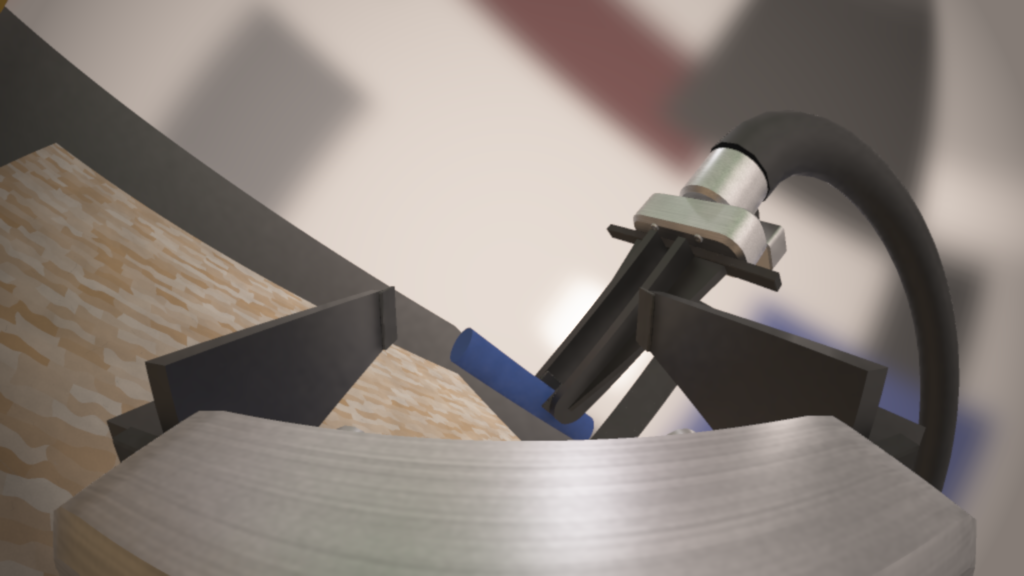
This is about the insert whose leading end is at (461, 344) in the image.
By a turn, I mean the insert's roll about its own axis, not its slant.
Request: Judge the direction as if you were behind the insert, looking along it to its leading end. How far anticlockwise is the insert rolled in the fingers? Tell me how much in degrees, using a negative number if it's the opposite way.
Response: -30
